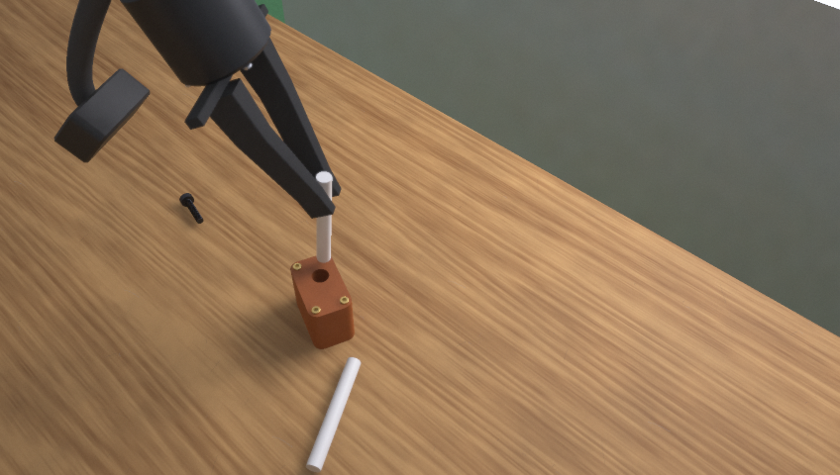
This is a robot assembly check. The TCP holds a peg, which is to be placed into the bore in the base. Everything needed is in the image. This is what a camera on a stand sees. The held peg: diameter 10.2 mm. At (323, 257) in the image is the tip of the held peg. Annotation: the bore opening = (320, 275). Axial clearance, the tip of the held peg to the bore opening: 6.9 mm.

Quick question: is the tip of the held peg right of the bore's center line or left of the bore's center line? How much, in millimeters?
Right, 4 mm
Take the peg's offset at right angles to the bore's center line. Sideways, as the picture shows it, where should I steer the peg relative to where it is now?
Further left
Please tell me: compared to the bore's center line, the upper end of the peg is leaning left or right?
Right
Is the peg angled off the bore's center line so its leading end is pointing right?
No
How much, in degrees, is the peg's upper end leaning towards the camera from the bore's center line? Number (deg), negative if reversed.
2
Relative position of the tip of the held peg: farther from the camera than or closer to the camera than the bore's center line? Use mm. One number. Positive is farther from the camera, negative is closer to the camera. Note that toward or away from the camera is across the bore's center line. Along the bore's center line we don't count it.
11
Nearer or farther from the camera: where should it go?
nearer
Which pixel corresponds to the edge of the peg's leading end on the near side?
(324, 262)
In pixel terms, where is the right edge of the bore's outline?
(329, 274)
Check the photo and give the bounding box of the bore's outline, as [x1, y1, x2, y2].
[311, 269, 329, 282]
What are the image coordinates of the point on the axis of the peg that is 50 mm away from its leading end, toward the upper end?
(323, 211)
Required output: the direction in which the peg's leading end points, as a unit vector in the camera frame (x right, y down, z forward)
[-0.11, 0.65, 0.75]
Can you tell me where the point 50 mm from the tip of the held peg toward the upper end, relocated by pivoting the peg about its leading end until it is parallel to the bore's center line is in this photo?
(317, 209)
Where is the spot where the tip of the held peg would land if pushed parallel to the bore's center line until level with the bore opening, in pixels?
(324, 263)
